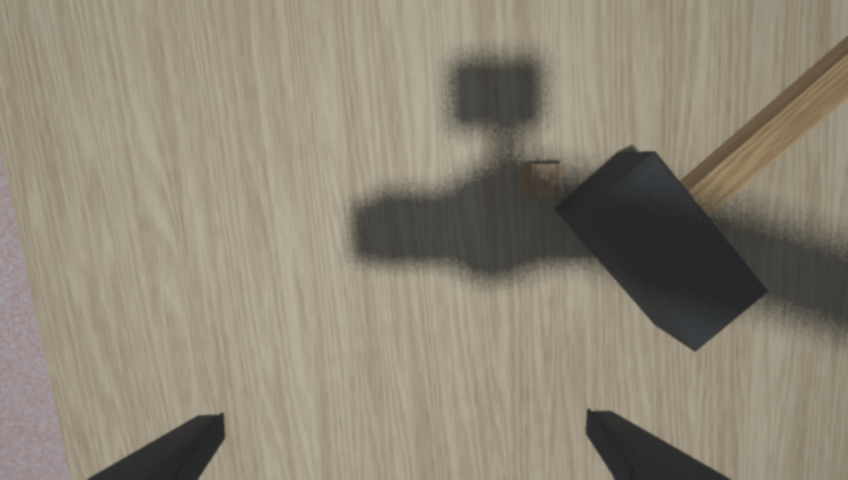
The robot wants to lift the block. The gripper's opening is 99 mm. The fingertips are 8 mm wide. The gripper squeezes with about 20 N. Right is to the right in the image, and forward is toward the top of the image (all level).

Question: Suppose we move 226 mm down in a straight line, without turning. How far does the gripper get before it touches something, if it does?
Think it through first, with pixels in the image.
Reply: Path of the gripper's tip: (407, 422) to (407, 258)
Height above the table: 200 mm to -26 mm
After 201 mm, a finger hits the table at (481, 271).
Answer: About 201 mm
